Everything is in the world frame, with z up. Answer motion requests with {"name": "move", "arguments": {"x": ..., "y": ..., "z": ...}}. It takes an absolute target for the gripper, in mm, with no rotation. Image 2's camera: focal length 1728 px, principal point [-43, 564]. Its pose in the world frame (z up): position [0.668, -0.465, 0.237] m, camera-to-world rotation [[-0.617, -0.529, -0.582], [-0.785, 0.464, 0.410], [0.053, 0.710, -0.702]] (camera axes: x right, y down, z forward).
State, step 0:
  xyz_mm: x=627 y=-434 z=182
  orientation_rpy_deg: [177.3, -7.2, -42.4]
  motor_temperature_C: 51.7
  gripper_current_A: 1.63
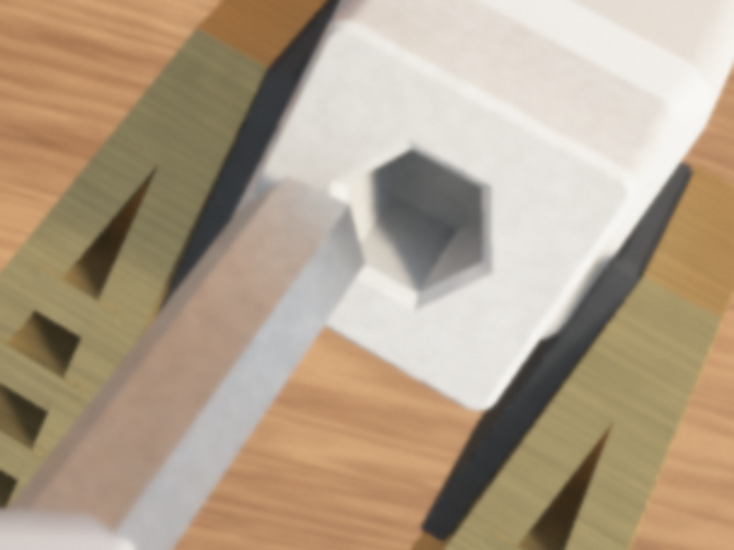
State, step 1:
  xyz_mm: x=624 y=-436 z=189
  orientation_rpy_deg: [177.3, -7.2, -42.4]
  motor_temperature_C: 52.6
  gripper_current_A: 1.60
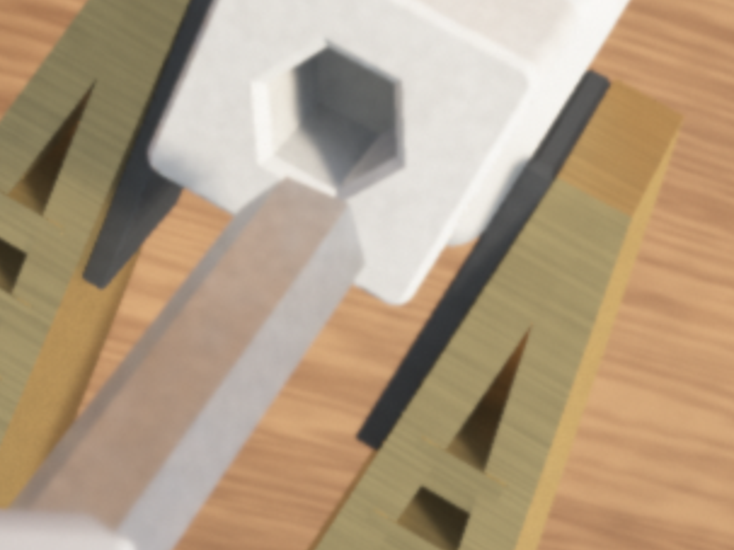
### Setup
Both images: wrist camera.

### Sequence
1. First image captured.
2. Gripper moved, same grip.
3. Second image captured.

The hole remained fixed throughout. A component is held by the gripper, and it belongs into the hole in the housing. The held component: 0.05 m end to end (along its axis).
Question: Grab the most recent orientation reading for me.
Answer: [177.3, -7.2, -42.4]

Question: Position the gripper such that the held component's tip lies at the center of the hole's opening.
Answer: {"name": "move", "arguments": {"x": 625, "y": -439, "z": 183}}

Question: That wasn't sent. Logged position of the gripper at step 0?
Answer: x=627 y=-434 z=182
